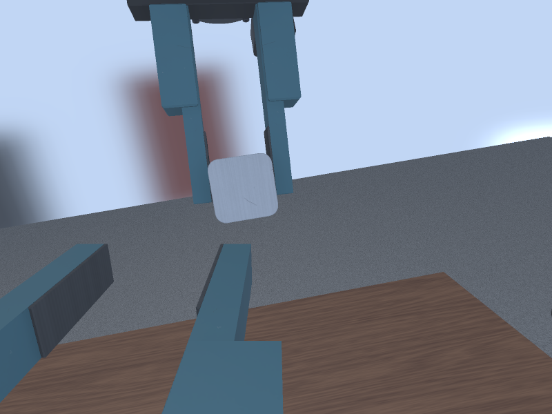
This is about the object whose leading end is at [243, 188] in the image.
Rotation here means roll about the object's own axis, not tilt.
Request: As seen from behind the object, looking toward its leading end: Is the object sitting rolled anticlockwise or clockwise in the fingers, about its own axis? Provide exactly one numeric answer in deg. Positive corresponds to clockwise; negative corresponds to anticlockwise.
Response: +3
